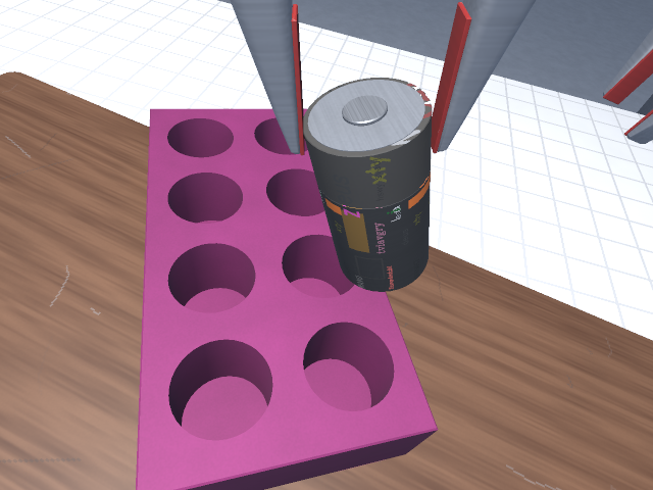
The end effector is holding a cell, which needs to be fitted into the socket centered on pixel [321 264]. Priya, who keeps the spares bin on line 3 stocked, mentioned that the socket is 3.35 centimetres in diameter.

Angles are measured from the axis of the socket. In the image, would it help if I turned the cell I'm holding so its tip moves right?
No
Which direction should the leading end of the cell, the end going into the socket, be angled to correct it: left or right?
left
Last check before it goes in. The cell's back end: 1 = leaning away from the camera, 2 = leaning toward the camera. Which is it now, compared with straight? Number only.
2
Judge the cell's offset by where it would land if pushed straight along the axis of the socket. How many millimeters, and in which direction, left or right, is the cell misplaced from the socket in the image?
21.9 mm, right
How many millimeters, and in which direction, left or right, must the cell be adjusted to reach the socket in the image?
21.9 mm, left
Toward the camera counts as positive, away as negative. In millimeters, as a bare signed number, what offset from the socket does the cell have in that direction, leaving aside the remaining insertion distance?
4.3
